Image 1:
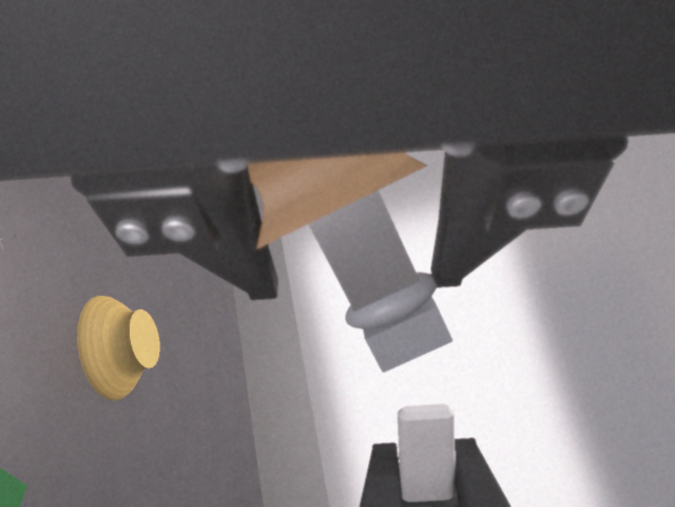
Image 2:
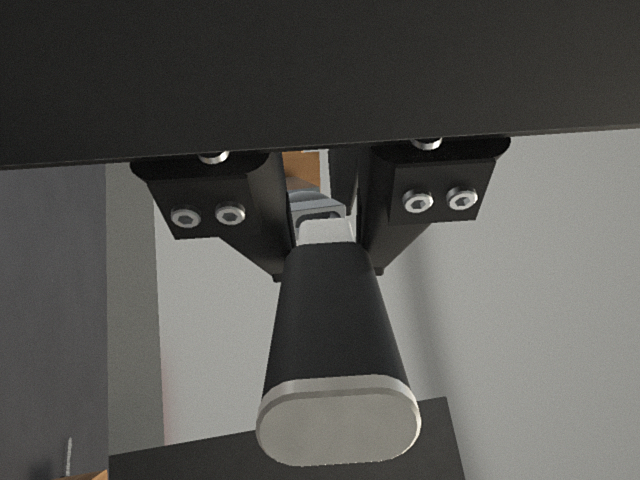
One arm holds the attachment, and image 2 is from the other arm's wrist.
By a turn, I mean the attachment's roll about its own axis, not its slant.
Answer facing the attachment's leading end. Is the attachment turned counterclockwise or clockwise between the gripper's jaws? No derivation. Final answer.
clockwise
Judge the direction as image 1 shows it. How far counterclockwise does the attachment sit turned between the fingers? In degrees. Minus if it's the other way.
2
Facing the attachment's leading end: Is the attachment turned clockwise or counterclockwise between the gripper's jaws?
clockwise
